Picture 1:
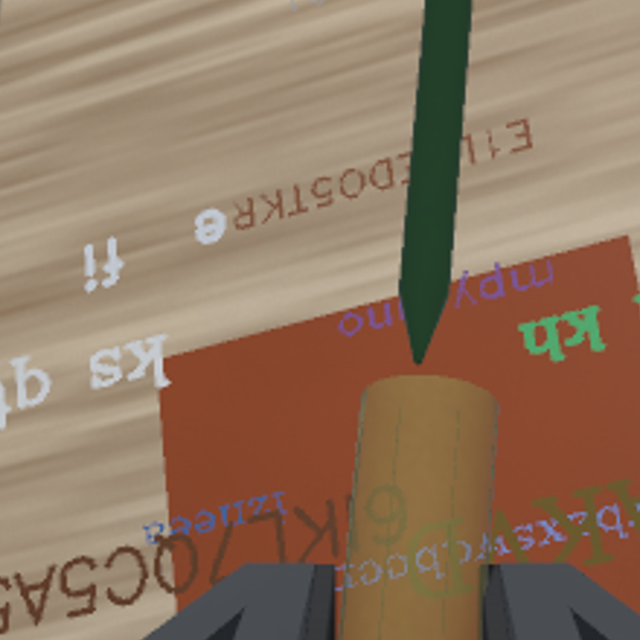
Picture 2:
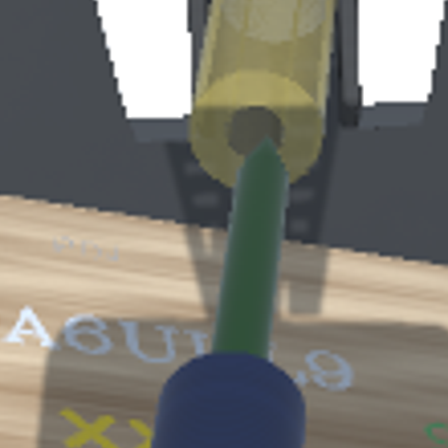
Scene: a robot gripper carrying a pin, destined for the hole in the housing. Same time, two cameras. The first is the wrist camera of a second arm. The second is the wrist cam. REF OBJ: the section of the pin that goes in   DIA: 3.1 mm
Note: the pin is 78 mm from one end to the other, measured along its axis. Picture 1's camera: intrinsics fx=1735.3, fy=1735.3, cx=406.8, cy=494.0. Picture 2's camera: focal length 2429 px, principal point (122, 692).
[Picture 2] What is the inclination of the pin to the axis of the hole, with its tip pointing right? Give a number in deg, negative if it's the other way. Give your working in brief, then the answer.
Tip at (267, 140)
20 mm back along its center line: (243, 323)
If it were straight, that would be at (243, 323)
The difference has a component of 0.0 px right
At about 18.9 px/mm, that's 0.0 / 18.9 = 0.0 mm
Its rear end leans asin(0.0 / 20) = 0° that way
So: 0
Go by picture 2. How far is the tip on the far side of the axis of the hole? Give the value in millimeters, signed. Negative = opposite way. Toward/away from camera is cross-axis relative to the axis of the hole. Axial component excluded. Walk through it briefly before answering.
Picture 2: tip at (267, 140), hole at (255, 132)
Picture 1: tip at (417, 363), hole at (430, 402)
Let g be the gap along the axis, d the offset away from picture 2's camera, and s the offset to the right in picture 2
s ≈ 0.8 mm
In picture 2 it looks 0.4 mm out along the axis: 0.47 g + 0.88 d = 0.4
In picture 1 it looks 2.3 mm out along the axis: 0.92 g - 0.38 d - 0.07 s = 2.3
Solving: g = 2.3 mm, d = -0.7 mm
So: -0.7
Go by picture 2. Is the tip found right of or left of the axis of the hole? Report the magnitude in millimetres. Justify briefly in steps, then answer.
Tip at (267, 140), hole at (255, 132)
Gap along the axis ≈ 2.2 mm
Pushed straight in, it lands at (270, 122)
Its miss has a component of 13.0 px right
Scale that way ≈ 16.7 px/mm
Offset = 13.0 / 16.7 = 0.8 mm
So: right, 0.8 mm
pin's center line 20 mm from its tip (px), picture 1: (442, 72)
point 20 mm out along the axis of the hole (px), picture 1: (454, 108)
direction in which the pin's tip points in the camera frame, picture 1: [-0.08, 0.94, -0.34]
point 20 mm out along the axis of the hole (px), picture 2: (230, 311)
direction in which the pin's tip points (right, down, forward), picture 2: [0.11, -0.65, 0.75]
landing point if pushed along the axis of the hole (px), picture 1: (414, 397)
